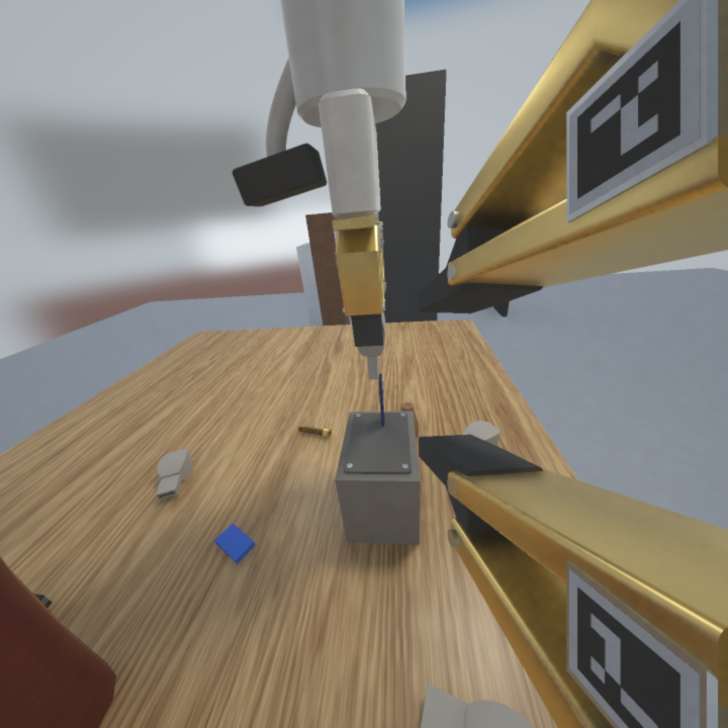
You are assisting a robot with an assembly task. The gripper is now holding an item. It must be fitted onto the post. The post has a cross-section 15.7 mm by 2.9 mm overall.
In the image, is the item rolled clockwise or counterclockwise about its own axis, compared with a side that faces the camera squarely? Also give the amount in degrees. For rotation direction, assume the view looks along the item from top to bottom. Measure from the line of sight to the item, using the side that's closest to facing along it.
5 deg clockwise

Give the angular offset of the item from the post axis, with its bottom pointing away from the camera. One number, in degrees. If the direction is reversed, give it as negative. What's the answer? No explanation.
0

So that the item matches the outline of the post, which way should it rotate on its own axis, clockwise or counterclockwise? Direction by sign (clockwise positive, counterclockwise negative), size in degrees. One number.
1

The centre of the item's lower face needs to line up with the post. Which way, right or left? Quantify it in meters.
0.006 m right

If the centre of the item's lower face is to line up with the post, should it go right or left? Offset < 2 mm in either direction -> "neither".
right

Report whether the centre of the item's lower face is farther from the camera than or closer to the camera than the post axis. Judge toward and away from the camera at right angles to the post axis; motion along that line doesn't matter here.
farther

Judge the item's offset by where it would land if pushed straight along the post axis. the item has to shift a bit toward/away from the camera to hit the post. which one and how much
toward, 3 mm

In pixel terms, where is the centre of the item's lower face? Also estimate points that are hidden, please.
(374, 374)

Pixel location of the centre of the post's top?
(380, 377)

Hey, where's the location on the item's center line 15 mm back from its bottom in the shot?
(373, 360)

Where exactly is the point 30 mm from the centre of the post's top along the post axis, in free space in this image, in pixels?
(378, 349)

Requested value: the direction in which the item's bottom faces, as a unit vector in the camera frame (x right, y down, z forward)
[0.08, 0.88, 0.47]

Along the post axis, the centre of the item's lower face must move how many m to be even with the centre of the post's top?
0.002 m

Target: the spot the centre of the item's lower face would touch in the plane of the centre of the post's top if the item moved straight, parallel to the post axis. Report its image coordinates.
(374, 376)

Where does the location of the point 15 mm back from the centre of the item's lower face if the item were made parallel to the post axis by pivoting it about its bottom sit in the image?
(373, 360)
